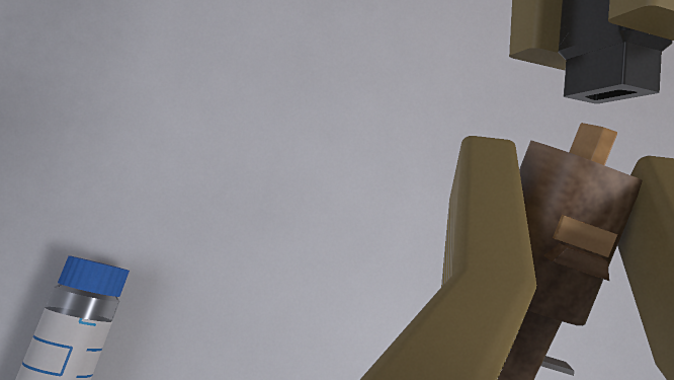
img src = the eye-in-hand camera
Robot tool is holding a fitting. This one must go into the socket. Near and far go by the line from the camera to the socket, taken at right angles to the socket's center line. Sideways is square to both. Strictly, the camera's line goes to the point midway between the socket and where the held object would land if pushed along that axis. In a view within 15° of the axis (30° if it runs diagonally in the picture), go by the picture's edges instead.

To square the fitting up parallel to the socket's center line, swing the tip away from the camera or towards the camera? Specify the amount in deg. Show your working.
If it were straight, the fitting would be seen about 80° from end-on
It's seen about 85° from end-on
Its back end leans 85 - 80 = 5° away from the camera, so its tip points towards the camera
Answer: away, 5 degrees
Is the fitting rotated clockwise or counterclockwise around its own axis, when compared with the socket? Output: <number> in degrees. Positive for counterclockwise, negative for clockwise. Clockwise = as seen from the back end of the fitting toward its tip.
9
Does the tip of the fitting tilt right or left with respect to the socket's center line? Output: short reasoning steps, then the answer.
Tip at (597, 126)
20 mm back along its center line: (554, 235)
If it were straight, that would be at (589, 245)
The difference has a component of 36.2 px left
At about 6.29 px/mm, that's 36.2 / 6.29 = 5.8 mm
Its back end leans asin(5.8 / 20) = 17° that way, so its tip points right
Answer: right
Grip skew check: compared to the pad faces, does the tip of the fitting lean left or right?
right
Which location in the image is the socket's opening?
(608, 94)
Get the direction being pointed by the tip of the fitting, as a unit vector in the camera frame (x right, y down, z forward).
[0.35, -0.94, -0.06]
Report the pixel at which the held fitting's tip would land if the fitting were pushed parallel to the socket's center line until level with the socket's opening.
(599, 92)
